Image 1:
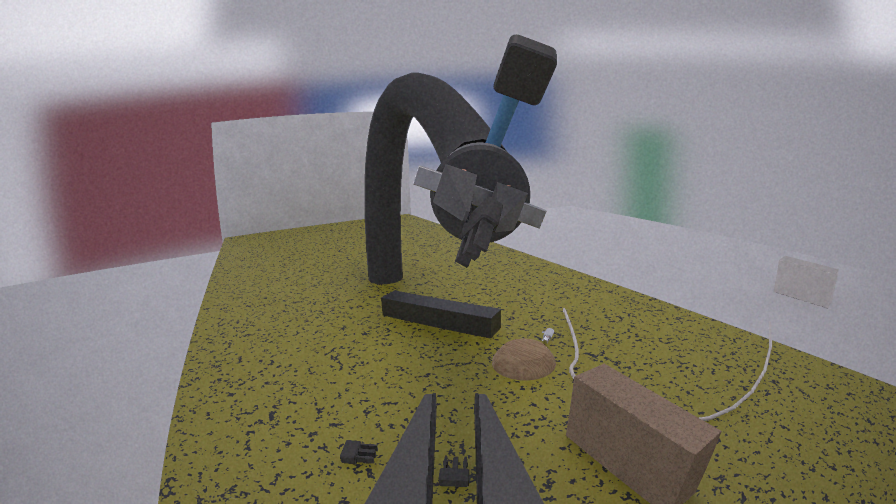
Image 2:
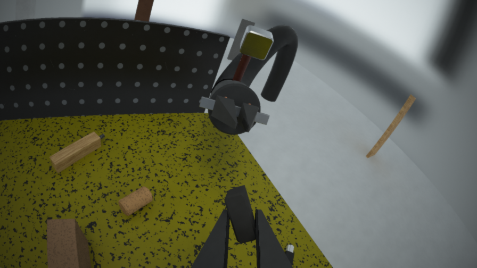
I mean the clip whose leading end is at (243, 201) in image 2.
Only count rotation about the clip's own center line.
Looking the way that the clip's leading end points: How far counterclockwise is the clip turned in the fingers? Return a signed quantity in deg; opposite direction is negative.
16
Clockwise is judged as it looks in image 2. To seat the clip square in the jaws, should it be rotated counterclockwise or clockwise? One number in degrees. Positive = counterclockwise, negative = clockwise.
-16
